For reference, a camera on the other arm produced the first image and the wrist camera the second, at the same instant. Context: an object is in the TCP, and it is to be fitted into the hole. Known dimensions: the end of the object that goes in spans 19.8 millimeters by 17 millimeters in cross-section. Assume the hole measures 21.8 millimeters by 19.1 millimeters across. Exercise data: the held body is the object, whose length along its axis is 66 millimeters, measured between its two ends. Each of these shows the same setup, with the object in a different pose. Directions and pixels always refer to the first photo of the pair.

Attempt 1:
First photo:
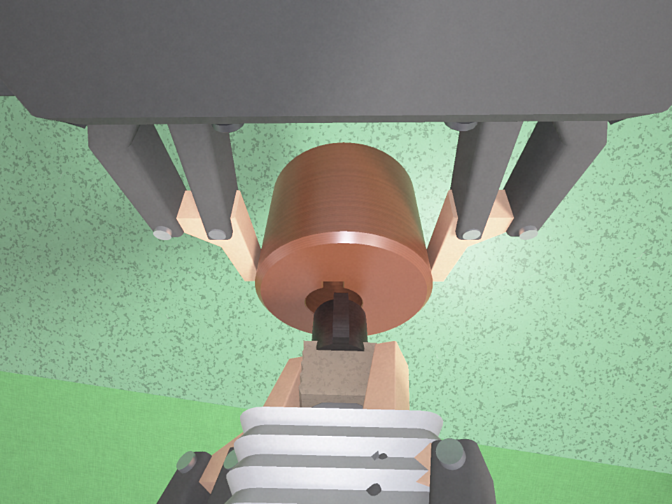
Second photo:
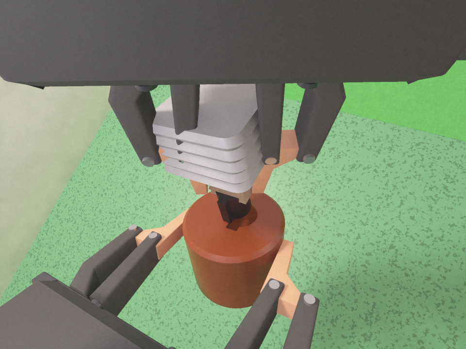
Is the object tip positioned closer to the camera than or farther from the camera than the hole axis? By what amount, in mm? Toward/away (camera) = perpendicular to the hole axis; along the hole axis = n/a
closer, 1 mm
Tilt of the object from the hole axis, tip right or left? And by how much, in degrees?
0°
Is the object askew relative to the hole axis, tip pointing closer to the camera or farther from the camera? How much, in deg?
farther, 12°
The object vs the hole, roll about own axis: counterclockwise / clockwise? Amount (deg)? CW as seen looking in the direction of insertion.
clockwise, 2°
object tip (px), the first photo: (339, 316)

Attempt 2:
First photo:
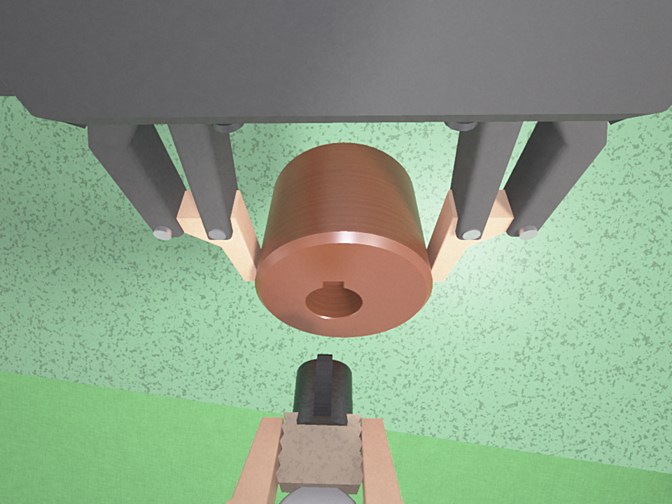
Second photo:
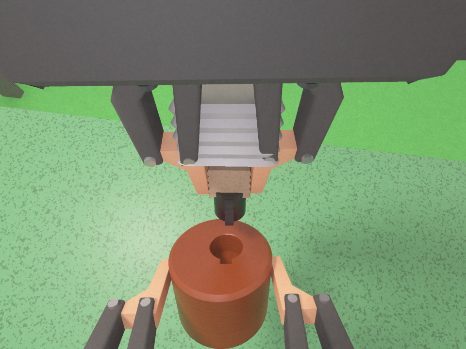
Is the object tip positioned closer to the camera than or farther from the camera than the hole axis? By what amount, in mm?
farther, 5 mm
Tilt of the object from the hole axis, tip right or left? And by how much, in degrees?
0°
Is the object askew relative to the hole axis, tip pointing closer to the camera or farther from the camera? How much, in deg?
farther, 4°
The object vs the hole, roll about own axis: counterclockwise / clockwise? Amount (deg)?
clockwise, 3°
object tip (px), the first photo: (324, 371)

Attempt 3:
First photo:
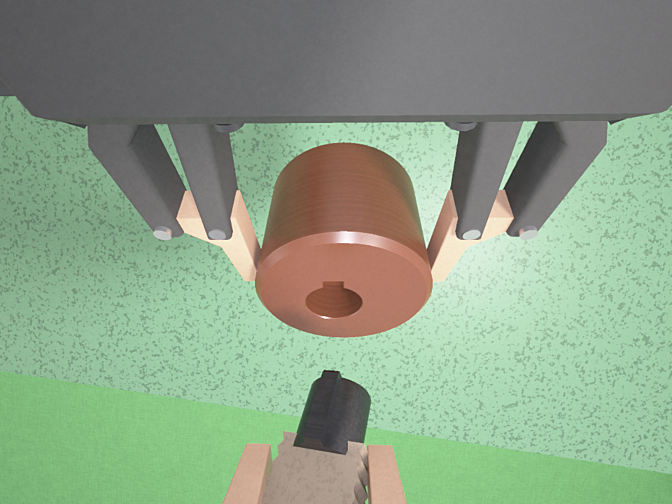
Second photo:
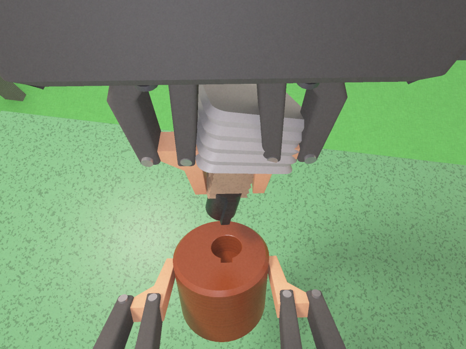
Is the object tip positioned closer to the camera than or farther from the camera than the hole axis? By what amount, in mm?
closer, 2 mm
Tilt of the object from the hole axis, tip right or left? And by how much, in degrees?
right, 13°
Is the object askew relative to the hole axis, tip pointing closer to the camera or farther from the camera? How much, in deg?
farther, 8°
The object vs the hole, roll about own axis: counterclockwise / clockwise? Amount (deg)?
counterclockwise, 14°
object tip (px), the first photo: (341, 392)

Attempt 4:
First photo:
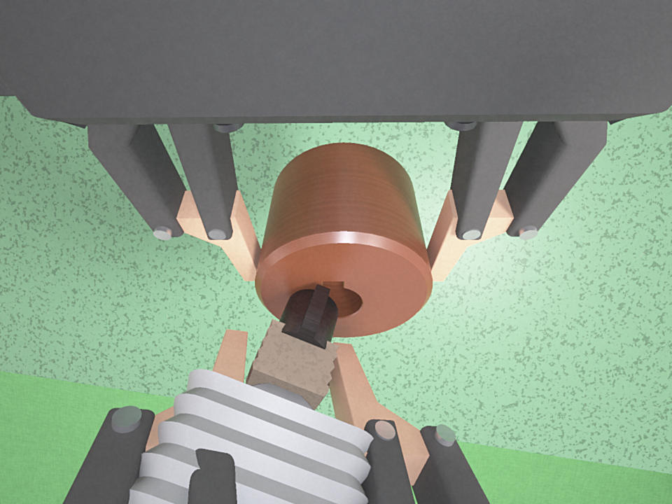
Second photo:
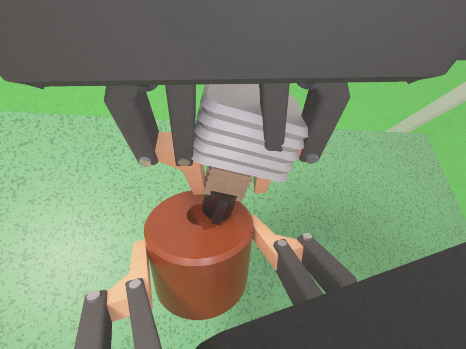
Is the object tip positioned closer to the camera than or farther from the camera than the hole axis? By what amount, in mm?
closer, 1 mm
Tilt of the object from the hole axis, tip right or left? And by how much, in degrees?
right, 12°
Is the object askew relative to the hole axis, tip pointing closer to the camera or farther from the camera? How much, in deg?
farther, 10°
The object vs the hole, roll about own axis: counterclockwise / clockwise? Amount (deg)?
clockwise, 20°
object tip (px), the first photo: (313, 307)

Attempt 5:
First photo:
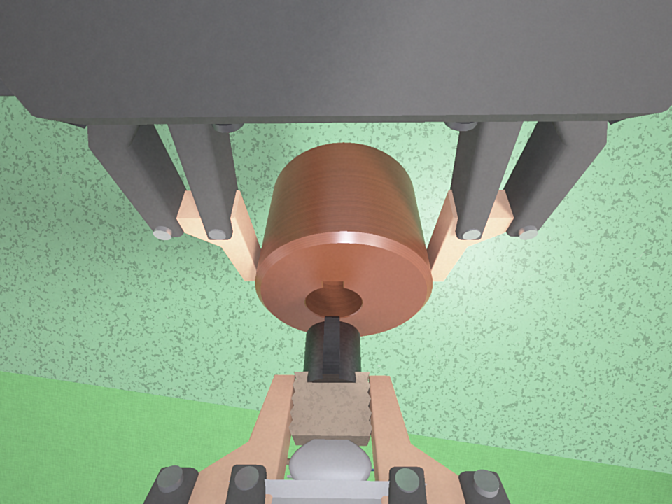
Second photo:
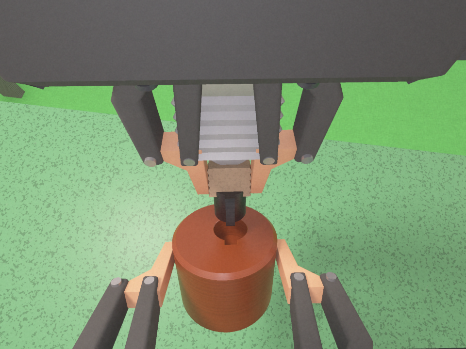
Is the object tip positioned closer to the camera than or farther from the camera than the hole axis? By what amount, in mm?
0 mm
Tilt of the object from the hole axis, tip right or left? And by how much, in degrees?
0°
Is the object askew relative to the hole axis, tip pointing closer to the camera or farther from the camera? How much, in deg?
0°
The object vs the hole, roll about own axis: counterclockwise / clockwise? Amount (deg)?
0°
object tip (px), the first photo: (333, 333)

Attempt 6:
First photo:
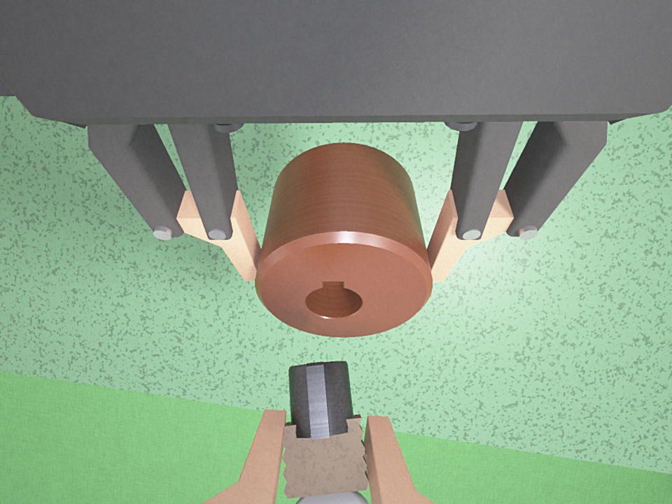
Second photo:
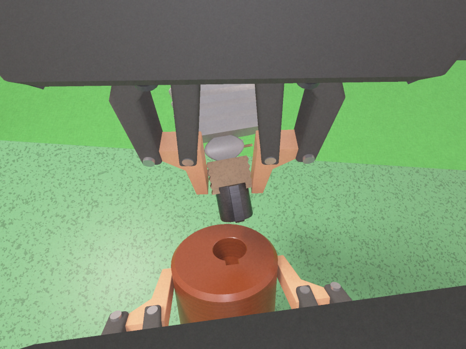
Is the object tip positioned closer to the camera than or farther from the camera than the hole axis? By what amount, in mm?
closer, 3 mm
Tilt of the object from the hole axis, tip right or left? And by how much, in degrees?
left, 7°
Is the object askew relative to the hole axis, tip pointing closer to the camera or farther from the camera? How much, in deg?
closer, 21°
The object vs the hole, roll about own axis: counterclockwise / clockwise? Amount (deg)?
counterclockwise, 2°
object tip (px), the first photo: (318, 364)
